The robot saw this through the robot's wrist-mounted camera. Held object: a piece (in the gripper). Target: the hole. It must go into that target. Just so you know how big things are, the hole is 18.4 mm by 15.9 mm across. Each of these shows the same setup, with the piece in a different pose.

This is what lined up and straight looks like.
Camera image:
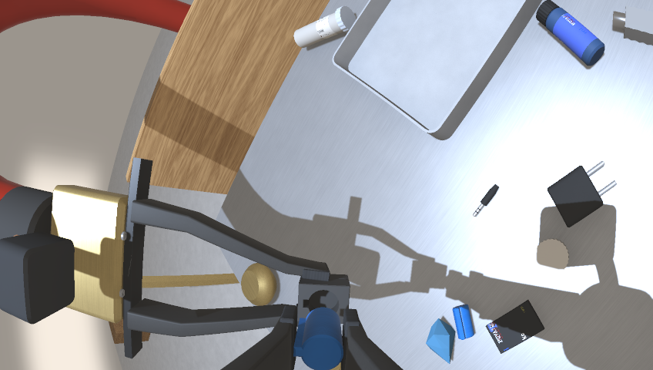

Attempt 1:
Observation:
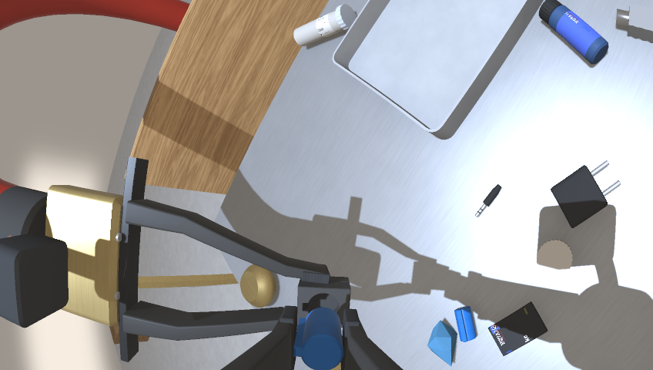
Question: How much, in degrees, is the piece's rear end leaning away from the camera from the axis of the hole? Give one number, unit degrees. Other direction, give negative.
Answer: 0
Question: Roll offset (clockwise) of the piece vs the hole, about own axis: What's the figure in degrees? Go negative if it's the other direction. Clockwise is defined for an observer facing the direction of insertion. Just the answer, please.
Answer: 0
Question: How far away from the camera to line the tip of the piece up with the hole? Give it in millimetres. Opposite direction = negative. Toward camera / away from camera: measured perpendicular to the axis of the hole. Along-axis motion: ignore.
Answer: 0.0
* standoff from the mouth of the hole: 19.0 mm

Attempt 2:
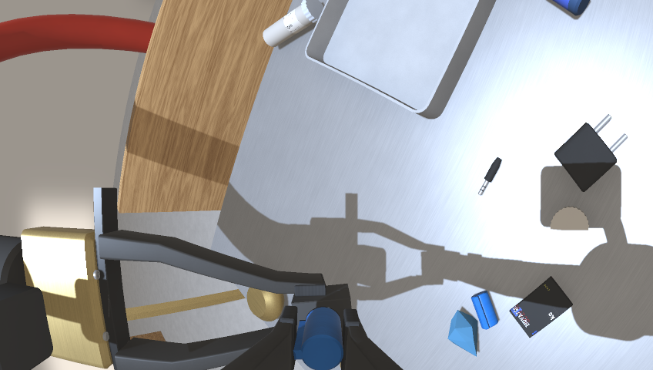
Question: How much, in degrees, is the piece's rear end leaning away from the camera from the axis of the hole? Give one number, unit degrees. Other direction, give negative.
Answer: 0
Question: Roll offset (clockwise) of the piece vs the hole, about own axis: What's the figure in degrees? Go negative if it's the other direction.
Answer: 0
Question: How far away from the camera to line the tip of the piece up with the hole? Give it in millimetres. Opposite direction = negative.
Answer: +0.2
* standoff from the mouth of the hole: 0.2 mm

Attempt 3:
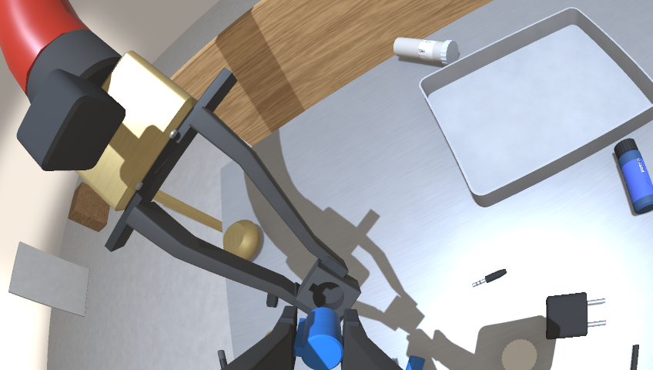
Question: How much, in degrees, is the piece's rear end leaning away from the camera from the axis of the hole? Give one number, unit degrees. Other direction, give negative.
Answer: 0
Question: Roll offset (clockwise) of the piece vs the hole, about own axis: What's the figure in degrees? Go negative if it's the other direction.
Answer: -29
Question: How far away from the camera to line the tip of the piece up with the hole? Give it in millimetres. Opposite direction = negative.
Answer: -4.4
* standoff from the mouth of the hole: 23.2 mm

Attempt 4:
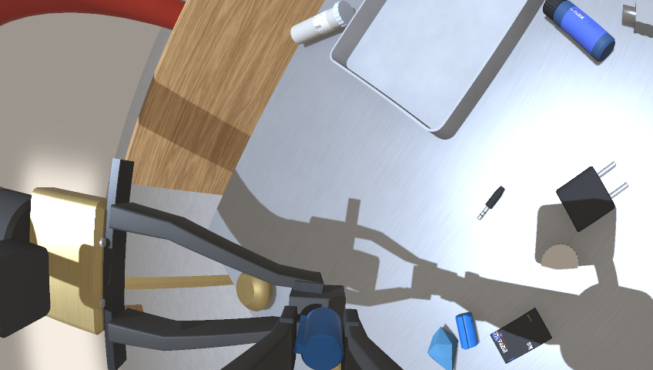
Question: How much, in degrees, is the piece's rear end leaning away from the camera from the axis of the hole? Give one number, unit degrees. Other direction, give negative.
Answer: 0
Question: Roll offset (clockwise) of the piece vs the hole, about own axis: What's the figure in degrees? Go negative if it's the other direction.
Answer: +9
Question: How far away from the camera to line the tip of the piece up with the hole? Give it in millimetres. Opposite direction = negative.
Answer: +1.7
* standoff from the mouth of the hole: 7.7 mm
